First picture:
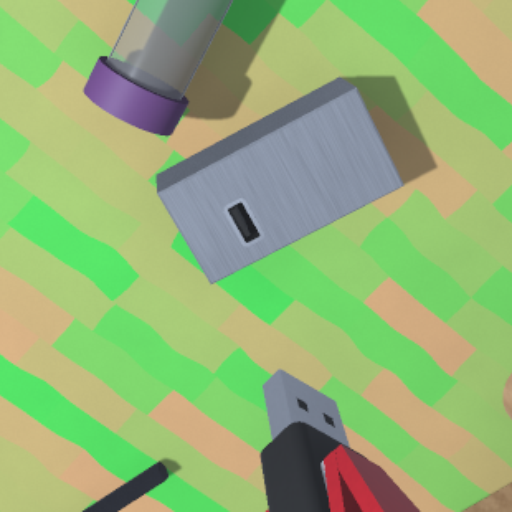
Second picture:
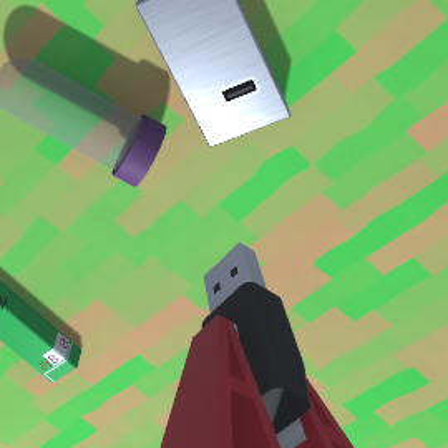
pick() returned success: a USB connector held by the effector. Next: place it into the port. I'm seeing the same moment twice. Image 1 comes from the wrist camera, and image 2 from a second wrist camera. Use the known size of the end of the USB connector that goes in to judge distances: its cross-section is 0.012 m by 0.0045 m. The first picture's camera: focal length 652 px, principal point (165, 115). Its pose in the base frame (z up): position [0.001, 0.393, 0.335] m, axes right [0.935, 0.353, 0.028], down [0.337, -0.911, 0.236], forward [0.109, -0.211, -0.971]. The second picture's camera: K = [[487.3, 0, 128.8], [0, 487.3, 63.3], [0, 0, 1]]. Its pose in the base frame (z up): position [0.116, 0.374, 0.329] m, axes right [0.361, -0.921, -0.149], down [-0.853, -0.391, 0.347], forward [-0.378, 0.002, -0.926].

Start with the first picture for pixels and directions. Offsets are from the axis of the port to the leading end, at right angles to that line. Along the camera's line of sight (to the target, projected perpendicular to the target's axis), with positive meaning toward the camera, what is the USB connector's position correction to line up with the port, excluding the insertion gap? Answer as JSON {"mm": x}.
{"mm": -7.8}

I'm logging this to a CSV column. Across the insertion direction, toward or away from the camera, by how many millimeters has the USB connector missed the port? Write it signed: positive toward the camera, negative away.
7.8

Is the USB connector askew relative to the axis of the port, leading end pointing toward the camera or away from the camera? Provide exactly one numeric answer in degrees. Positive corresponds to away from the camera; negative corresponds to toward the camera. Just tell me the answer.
-8

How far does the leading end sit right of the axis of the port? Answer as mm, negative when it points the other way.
-1.2

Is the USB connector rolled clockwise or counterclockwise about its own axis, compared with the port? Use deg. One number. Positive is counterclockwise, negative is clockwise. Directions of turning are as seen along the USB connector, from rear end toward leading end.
26

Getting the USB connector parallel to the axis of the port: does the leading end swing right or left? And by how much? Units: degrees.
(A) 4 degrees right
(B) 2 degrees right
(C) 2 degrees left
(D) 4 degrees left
D

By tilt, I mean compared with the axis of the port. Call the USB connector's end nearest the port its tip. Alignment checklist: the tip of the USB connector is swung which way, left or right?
right

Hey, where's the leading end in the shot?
(299, 392)

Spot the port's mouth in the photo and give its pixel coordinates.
(243, 222)

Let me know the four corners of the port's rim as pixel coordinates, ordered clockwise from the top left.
(226, 209), (241, 201), (260, 235), (246, 243)

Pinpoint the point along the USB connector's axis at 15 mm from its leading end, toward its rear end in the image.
(319, 475)

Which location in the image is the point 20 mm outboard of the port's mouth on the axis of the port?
(255, 252)

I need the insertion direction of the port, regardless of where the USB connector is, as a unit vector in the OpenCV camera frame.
[-0.03, -0.24, 0.97]

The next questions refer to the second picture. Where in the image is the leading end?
(228, 263)

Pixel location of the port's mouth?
(239, 90)

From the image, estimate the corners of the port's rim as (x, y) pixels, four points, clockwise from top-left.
(221, 91), (252, 78), (257, 89), (226, 102)

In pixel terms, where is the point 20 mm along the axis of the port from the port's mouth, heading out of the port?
(242, 114)

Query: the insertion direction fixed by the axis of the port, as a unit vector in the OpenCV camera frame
[0.15, -0.35, 0.93]

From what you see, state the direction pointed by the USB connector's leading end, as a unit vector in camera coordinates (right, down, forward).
[0.00, -0.38, 0.93]

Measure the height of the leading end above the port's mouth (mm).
85.6 mm

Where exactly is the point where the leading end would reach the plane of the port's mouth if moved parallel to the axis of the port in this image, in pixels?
(219, 98)

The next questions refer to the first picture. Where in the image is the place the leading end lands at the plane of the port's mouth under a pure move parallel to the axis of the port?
(231, 200)
